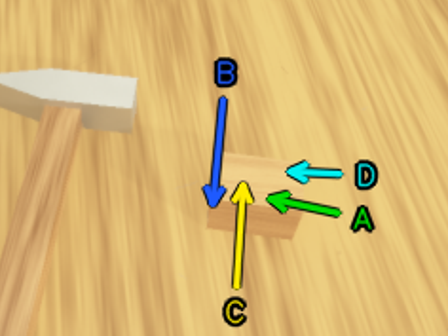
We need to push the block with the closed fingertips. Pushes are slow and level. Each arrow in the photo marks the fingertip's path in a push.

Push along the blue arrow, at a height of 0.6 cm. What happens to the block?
It slides, and turns counterclockwise by about 65° (seen from above).
